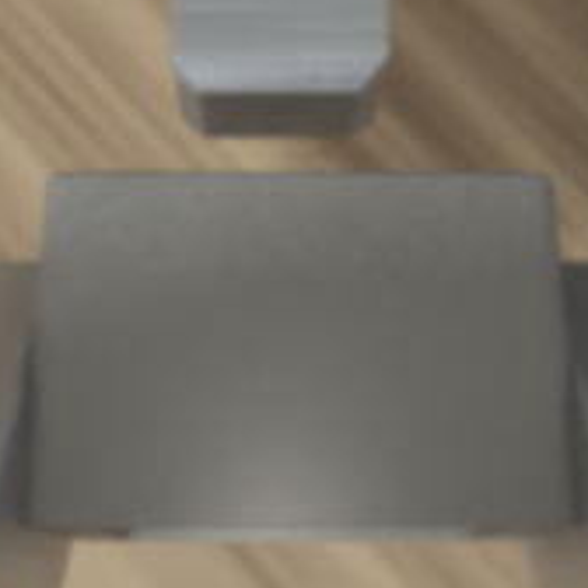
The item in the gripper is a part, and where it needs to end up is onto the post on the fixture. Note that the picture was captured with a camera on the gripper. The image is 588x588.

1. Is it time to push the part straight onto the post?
Yes. It's lined up and straight, so slide it straight on.
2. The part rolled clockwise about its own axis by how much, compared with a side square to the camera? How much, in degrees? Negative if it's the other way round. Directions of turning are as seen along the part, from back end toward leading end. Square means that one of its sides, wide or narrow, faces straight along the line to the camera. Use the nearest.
1
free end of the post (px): (278, 115)
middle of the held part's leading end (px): (296, 230)
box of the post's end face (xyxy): [198, 91, 358, 138]
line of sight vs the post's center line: 72°
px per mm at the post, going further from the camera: 4.2
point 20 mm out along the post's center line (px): (278, 396)
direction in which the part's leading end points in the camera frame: [0.00, -0.91, 0.41]
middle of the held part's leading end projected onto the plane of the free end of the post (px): (295, 128)
